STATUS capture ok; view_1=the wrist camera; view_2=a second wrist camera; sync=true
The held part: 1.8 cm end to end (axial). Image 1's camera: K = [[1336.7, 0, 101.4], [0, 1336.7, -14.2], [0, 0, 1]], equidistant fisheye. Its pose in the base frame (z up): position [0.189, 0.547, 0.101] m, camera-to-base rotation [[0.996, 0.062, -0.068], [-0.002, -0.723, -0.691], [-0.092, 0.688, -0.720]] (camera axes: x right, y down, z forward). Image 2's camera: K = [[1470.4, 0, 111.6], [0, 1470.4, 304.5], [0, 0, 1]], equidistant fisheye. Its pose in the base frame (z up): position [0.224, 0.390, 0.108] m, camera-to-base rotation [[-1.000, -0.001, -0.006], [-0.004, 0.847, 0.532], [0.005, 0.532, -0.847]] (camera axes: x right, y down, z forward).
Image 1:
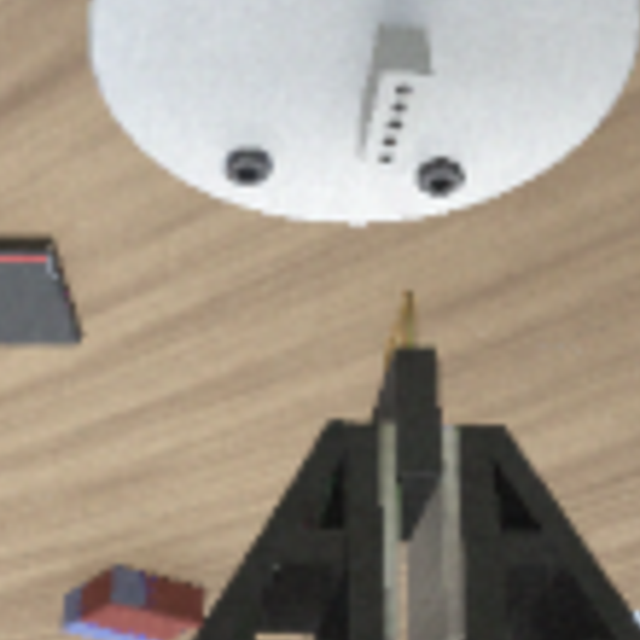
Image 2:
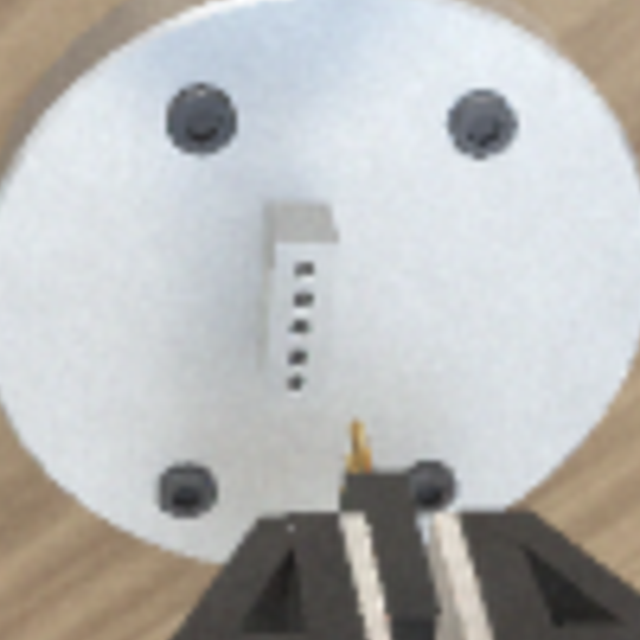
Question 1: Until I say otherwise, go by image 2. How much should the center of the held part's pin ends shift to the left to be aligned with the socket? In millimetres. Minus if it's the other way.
0.9

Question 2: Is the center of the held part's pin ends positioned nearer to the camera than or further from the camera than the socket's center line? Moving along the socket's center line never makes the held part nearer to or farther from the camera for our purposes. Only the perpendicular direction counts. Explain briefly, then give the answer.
Image 2: tip at (347, 490), socket at (300, 329)
Image 1: tip at (398, 324), socket at (394, 125)
Let g be the gap along the axis, d the offset away from image 2's camera, and s the offset to the right in image 2
s ≈ 0.9 mm
In image 2 it looks 10.4 mm out along the axis: 0.56 g + 0.83 d - 0.01 s = 10.4
In image 1 it looks 17.6 mm out along the axis: 0.76 g - 0.65 d + 0.03 s = 17.6
Solving: g = 21.5 mm, d = -1.9 mm
Final answer: nearer

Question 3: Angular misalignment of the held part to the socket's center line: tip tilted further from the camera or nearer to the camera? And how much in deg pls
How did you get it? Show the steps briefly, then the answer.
If it were straight, the held part would be seen about 40° from end-on
It's seen about 40° from end-on
Its tail end leans 40 - 40 = 0°
Final answer: 0 degrees

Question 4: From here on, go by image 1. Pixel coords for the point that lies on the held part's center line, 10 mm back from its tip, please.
(402, 423)

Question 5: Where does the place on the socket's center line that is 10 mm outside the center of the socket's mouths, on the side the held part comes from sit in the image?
(400, 207)

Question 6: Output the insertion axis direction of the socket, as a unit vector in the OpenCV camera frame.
[0.09, -0.69, 0.72]

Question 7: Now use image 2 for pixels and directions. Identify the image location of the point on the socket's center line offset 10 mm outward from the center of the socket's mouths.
(316, 408)

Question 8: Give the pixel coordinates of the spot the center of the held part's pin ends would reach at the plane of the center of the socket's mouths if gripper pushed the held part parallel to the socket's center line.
(308, 306)

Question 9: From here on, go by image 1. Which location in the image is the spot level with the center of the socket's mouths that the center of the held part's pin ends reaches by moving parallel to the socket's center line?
(387, 138)

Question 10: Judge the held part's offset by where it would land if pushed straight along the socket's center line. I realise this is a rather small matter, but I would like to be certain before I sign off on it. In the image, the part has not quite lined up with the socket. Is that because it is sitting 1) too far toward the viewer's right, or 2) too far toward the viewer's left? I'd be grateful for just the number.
2

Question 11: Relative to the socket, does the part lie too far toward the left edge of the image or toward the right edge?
It lies too far toward the left edge.

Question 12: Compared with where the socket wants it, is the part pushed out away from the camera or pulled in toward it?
Pushed out

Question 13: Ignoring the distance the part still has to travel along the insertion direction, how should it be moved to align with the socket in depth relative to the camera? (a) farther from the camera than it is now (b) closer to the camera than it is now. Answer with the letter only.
b
